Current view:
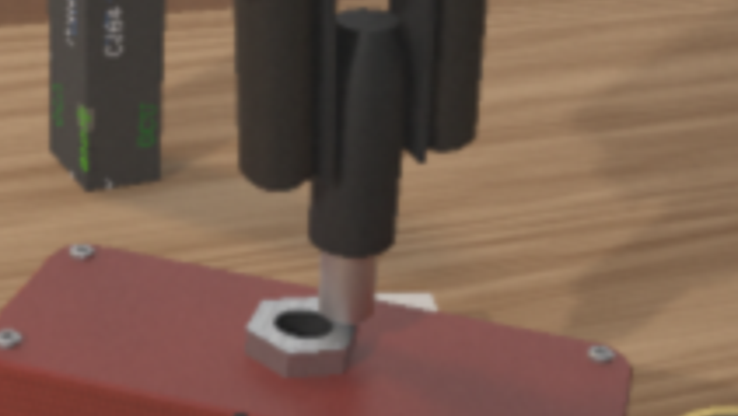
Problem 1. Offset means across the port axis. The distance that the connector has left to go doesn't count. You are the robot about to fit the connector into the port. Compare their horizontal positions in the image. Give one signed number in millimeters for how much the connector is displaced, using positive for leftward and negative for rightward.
-6 mm
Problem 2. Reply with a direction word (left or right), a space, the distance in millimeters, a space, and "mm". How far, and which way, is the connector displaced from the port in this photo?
right 6 mm
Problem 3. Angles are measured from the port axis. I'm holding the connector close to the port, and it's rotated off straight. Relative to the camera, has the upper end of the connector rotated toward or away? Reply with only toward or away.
toward
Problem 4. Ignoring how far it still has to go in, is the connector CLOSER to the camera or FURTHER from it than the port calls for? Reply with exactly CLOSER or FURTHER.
FURTHER
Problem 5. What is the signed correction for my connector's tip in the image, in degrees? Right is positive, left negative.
-2°
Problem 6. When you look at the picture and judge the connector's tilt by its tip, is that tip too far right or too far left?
The tip is too far right.
